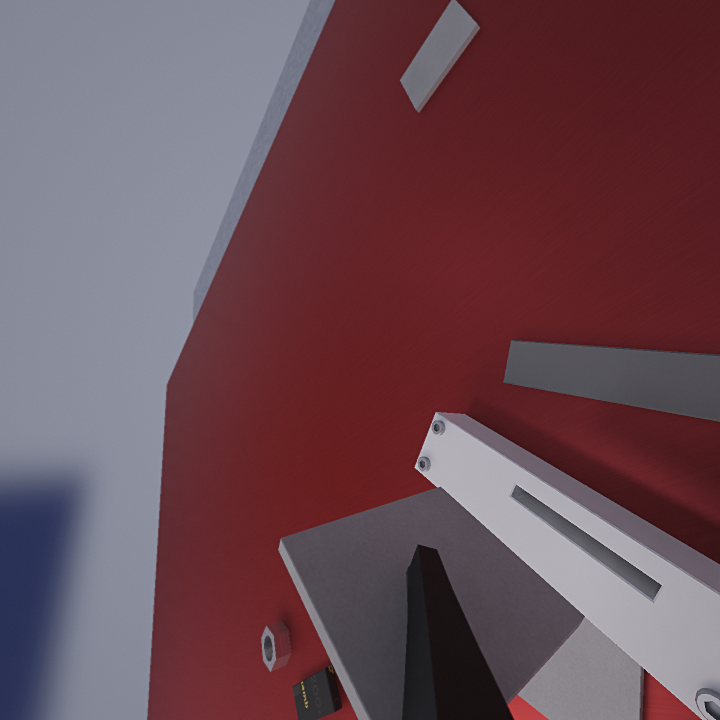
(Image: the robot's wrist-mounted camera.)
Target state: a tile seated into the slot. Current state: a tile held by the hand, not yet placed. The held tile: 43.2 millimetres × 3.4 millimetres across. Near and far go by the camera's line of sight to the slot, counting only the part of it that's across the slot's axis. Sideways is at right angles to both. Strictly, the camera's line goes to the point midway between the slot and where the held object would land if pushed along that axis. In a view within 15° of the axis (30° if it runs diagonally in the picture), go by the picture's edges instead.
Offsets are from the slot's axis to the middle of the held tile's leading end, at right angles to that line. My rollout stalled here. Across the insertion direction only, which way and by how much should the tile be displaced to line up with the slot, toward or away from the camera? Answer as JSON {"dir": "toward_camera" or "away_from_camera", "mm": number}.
{"dir": "toward_camera", "mm": 2}
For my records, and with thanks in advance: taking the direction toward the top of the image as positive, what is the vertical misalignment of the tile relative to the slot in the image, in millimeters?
+4 mm
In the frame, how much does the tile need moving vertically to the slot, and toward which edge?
4 mm, toward the bottom edge
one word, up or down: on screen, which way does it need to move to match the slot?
down
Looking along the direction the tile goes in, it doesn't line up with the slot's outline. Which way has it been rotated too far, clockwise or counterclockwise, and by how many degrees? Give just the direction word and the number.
clockwise 3
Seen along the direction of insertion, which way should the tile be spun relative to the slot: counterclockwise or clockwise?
It should be spun counterclockwise.
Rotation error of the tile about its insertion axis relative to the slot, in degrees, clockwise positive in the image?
+3
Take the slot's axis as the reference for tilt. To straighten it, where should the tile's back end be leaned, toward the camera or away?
It should be leaned toward the camera.
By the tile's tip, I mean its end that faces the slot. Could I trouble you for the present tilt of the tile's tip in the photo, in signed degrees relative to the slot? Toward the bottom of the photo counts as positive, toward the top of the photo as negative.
-6°
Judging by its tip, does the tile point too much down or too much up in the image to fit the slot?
up
